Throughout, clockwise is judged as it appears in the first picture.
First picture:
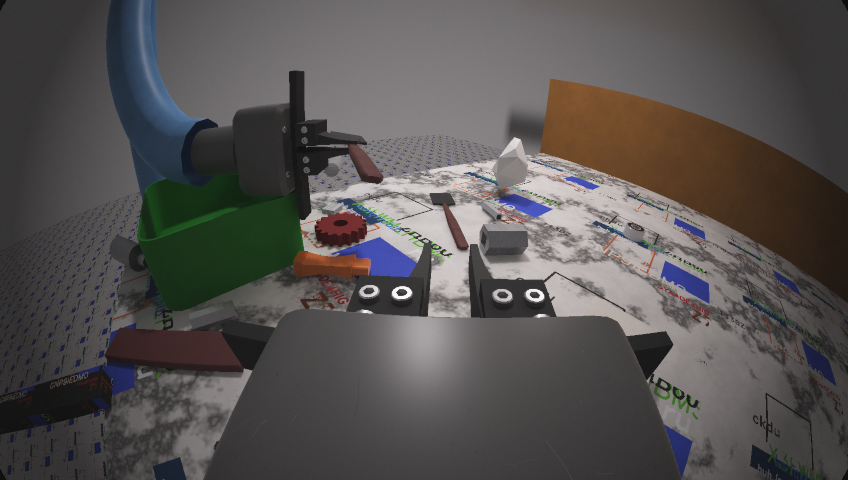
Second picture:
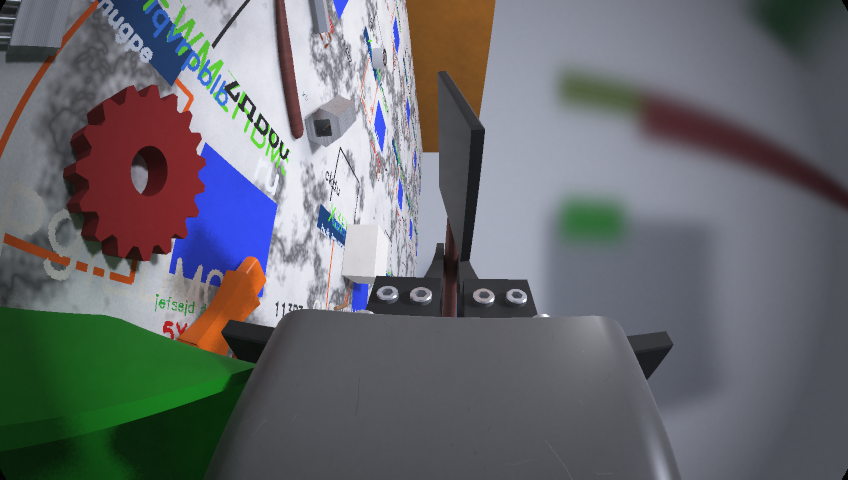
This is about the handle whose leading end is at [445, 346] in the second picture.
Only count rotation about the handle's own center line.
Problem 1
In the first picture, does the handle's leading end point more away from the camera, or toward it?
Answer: Toward

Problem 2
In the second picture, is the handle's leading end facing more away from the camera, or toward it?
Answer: Away

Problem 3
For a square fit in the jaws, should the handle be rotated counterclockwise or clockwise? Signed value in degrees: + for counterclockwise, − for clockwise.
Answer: 12
